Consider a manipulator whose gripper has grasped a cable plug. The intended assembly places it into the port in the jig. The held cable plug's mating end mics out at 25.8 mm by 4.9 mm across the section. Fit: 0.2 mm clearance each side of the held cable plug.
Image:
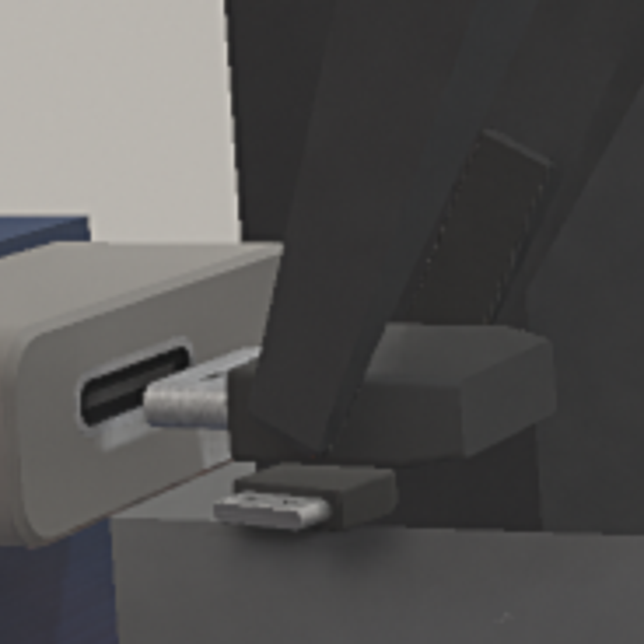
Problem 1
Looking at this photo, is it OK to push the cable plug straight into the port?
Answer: Yes. It's lined up and straight, so guide it straight in.
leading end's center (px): [197, 386]
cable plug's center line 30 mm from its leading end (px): [441, 394]
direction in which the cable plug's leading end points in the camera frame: [-0.86, 0.06, 0.51]
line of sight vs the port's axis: 61°
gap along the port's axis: 8 mm
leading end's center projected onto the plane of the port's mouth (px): [136, 384]
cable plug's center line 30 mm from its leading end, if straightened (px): [441, 395]
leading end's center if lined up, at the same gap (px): [198, 387]
